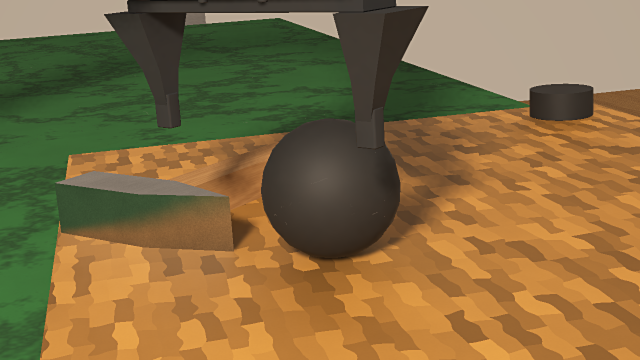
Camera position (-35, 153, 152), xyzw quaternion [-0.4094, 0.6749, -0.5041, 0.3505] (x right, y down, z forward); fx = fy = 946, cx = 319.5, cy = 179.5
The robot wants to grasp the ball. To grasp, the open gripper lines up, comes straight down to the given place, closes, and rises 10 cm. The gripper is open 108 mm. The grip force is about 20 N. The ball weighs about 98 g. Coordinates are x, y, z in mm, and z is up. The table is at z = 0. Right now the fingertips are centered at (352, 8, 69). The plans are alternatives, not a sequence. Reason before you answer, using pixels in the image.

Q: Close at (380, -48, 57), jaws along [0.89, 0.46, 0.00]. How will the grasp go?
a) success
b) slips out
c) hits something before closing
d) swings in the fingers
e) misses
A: Open fingertips: (266, 126) and (443, 142)
Their height above the table: 57 mm
Way in: clear.
The fingers overlap it by 7 mm from their tips.
They meet a corner or a slope.
That's too steep for friction to hold.
Answer: b

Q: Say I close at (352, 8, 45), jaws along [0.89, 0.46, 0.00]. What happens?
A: Open fingertips: (181, 175) and (363, 202)
Their height above the table: 45 mm
Way in: clear.
Between the pads: nothing. They close 11 mm to the side of it.
Answer: The fingers miss it, and close on air.
